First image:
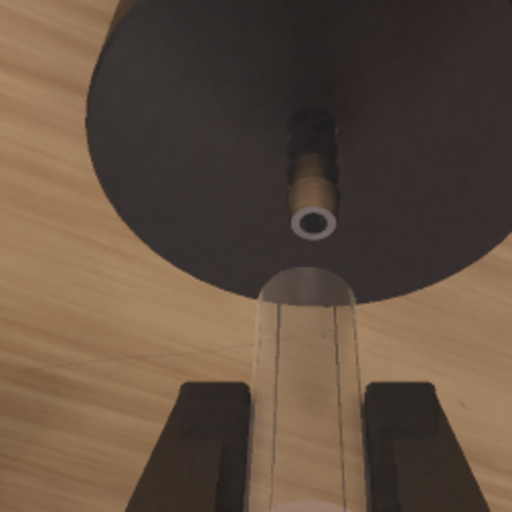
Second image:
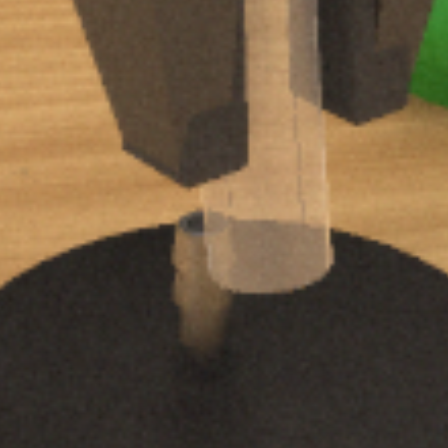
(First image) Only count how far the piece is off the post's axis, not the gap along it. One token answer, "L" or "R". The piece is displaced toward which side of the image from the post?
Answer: L
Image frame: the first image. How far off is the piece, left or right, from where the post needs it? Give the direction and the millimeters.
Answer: 1.0 mm left
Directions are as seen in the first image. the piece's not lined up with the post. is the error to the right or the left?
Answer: to the left
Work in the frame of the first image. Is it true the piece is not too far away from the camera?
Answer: No
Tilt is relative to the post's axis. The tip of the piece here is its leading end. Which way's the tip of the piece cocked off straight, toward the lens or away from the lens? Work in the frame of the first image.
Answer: Away
